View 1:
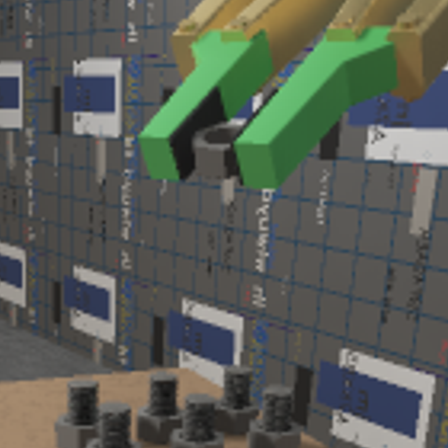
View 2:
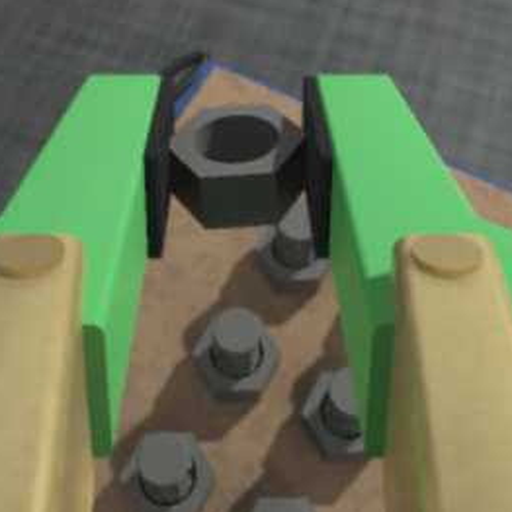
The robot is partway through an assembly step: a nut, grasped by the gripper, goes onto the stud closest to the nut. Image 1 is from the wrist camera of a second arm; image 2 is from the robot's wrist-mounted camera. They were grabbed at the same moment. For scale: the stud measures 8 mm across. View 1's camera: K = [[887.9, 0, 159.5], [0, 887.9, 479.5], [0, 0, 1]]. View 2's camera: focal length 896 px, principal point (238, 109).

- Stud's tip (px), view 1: (200, 397)
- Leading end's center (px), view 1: (225, 165)
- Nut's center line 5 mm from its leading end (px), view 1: (224, 143)
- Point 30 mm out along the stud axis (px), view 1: (208, 271)
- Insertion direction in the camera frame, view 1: [-0.04, 0.92, 0.38]
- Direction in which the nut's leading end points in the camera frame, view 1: [0.13, 0.72, 0.68]
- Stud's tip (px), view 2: (236, 329)
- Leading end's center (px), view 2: (240, 191)
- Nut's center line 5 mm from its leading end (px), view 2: (237, 152)
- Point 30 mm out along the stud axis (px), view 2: (236, 243)
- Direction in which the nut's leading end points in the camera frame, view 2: [0.07, 0.85, 0.53]
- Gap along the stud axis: 53 mm
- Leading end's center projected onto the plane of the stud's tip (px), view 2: (239, 362)
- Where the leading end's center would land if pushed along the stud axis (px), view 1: (210, 392)
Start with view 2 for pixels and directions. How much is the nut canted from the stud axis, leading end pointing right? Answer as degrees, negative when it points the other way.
3.9
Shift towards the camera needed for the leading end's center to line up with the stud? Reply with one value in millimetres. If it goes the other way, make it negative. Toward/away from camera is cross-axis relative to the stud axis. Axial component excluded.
-5
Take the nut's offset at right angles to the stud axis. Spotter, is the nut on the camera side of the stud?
Yes
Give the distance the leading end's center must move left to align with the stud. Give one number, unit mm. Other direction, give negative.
0
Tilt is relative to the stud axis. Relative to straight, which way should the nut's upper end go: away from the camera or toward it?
Its upper end should go toward the camera.
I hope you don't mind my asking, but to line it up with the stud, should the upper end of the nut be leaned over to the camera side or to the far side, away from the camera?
Camera side
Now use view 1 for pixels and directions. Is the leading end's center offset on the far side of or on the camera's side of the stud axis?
Far side
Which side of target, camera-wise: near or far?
Far.
